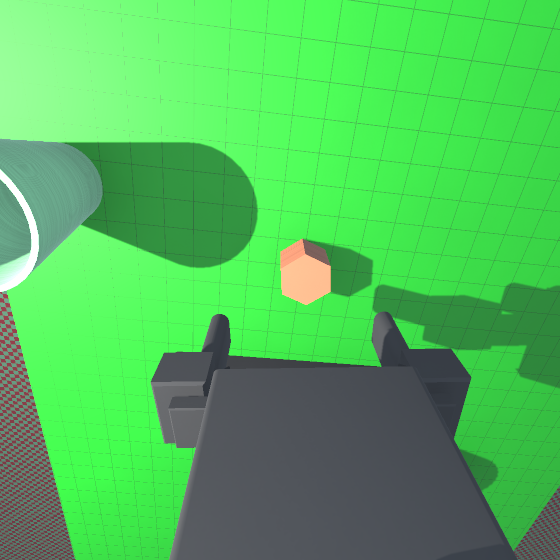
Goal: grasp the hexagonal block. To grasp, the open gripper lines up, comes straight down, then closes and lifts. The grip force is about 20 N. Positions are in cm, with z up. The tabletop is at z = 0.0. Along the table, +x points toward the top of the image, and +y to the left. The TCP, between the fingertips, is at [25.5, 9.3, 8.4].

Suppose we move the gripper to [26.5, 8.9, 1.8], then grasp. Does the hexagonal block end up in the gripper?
Yes

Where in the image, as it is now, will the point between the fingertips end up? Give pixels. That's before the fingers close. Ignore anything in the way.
[302, 257]

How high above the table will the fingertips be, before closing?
1.8 cm
